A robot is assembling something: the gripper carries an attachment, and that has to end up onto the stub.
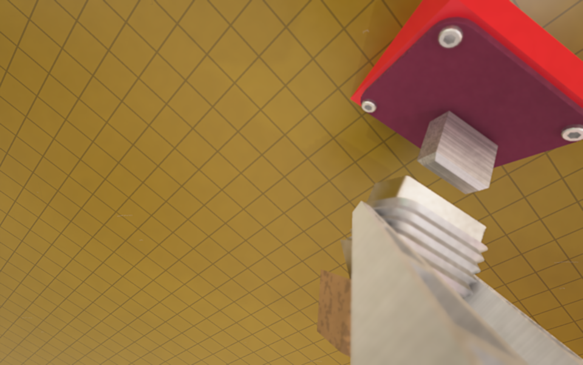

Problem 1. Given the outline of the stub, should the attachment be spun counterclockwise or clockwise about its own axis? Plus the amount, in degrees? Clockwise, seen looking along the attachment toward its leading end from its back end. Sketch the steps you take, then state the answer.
Across its leading end, its midline runs from x=389, y=179 to x=464, y=227
Matched to the stub, that would run from x=389, y=179 to x=464, y=227
So it's rolled about 0°
Answer: 0 degrees
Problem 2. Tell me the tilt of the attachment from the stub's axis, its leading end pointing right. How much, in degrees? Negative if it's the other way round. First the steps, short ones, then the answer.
Leading end at x=427, y=204
10 mm back along its center line: x=418, y=227
If it were straight, that would be at x=420, y=227
The difference has a component of 2.3 px left
At about 3.01 px/mm, that's 2.3 / 3.01 = 0.8 mm
Its back end leans asin(0.8 / 10) = 5° that way, so its leading end points right
Answer: 5
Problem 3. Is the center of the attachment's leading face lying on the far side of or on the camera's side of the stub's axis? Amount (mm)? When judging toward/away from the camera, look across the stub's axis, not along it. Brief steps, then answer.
Leading end at x=427, y=204, stub at x=450, y=178
Gap along the axis ≈ 11.5 mm
Pushed straight on, it lands at x=435, y=178
Its miss has a component of 4.1 px away from the camera
Scale that way ≈ 1.42 px/mm
Offset = 4.1 / 1.42 = 2.9 mm
Answer: 2.9 mm to the far side
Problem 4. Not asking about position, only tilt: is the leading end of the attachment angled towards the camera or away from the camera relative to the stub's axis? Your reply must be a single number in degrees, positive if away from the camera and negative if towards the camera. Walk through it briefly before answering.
Leading end at x=427, y=204
10 mm back along its center line: x=418, y=227
If it were straight, that would be at x=420, y=227
The difference has a component of 1.1 px away from the camera
At about 1.1 px/mm, that's 1.1 / 1.1 = 1.0 mm
Its back end leans asin(1.0 / 10) = 6° that way, so its leading end points towards the camera
Answer: -6
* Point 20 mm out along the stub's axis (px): x=437, y=225
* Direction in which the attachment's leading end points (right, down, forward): [0.46, -0.85, 0.25]
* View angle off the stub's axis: 57 degrees
